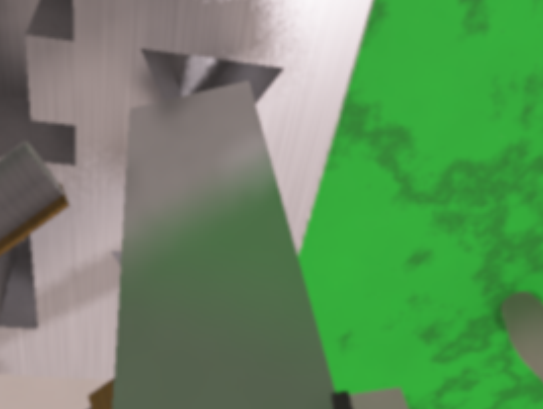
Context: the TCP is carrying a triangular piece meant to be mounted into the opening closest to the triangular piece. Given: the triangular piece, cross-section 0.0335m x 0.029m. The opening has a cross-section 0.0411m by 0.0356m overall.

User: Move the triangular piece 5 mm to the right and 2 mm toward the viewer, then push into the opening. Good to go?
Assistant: Not yet. Twist the triangular piece 20 deg clockwise, as seen from its tail end. Then make that move, and push it straight in.

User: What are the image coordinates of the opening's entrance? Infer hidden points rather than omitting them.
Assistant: (208,101)

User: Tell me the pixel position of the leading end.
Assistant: (196,127)

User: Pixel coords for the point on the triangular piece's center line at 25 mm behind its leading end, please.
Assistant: (200,170)

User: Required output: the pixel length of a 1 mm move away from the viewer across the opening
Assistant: 3.5

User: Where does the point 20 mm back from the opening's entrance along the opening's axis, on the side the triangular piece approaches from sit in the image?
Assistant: (213,131)

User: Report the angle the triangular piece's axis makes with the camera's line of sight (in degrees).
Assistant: 24

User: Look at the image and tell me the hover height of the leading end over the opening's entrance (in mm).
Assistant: 10

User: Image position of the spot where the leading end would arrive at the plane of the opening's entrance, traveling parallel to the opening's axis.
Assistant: (194,112)

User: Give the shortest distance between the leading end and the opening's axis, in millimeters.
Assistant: 5
